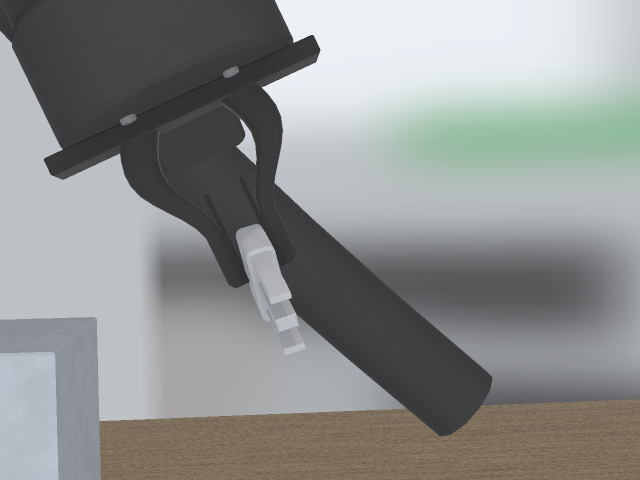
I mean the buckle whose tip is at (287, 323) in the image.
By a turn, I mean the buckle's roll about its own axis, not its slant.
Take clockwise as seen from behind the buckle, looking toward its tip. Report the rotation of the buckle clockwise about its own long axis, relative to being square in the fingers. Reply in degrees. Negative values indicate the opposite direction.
-9

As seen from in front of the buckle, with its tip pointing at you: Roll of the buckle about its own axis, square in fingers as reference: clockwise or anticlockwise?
clockwise

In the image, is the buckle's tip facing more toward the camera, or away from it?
toward

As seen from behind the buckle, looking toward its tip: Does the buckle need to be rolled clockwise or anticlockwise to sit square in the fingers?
clockwise

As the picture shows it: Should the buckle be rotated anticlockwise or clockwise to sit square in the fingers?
anticlockwise
